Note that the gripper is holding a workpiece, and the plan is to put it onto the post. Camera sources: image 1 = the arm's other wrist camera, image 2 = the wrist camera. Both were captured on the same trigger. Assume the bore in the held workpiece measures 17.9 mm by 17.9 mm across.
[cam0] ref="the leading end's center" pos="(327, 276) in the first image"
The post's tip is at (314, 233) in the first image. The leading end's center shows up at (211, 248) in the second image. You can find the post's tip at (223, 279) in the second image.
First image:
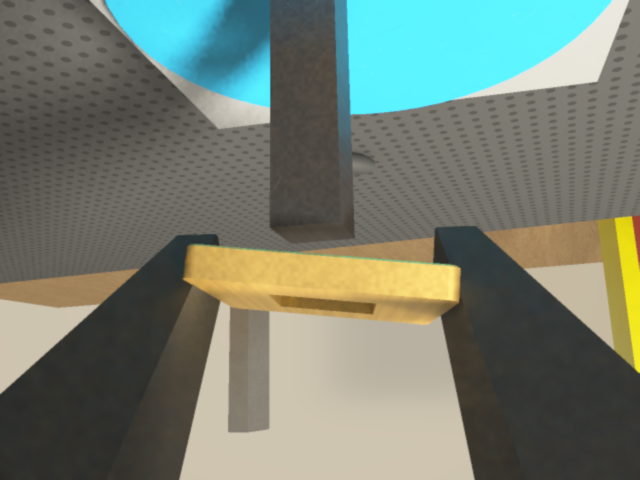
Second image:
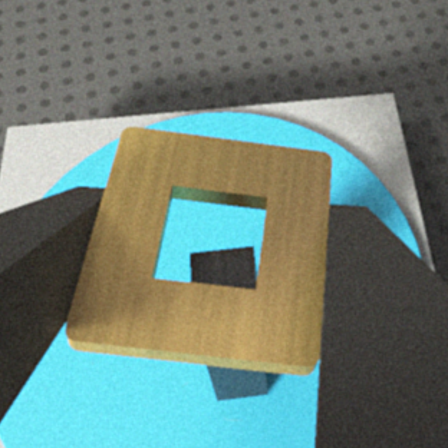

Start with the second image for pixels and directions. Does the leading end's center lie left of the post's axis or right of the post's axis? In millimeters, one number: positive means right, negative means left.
-1.0
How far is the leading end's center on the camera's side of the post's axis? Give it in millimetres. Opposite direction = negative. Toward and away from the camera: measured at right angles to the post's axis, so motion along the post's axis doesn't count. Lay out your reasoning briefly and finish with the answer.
The second image: leading end at (211, 248), post at (223, 279)
The first image: leading end at (327, 276), post at (314, 233)
Let g be the gap along the axis, d the offset away from the second image's camera, and s the offset to the right in the second image
s ≈ -1.0 mm
In the second image it looks 6.0 mm out along the axis: 0.38 g + 0.92 d + 0.01 s = 6.0
In the first image it looks 7.7 mm out along the axis: 0.97 g + 0.23 d + 0.1 s = 7.7
Solving: g = 7.2 mm, d = 3.6 mm
Answer: -3.6
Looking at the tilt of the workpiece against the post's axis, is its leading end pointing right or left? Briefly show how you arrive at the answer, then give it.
Leading end at (211, 248)
10 mm back along its center line: (213, 223)
If it were straight, that would be at (206, 223)
The difference has a component of 6.6 px right
At about 5.88 px/mm, that's 6.6 / 5.88 = 1.1 mm
Its tail end leans asin(1.1 / 10) = 6° that way, so its leading end points left
Answer: left
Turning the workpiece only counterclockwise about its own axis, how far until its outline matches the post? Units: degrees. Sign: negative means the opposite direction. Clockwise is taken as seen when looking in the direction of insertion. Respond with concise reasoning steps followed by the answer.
Across its leading end, its midline runs from (98, 234) to (322, 261)
Matched to the post, that would run from (94, 255) to (322, 241)
So it's rolled about 11° clockwise
Answer: 11
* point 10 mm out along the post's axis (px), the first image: (314, 288)
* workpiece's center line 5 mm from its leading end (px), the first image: (324, 303)
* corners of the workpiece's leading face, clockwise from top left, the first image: (184, 242), (463, 265), (428, 300), (235, 283)
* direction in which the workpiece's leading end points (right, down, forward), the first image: [0.09, -0.97, 0.21]
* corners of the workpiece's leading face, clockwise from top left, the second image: (125, 139), (329, 166), (315, 377), (65, 350)
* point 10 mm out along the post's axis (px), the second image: (219, 258)
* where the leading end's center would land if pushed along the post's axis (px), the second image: (215, 264)
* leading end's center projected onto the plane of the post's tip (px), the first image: (326, 237)
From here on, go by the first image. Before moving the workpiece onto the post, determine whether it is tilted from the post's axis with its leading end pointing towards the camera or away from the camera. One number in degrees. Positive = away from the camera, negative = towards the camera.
-1
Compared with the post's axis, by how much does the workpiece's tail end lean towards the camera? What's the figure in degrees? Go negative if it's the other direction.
-1
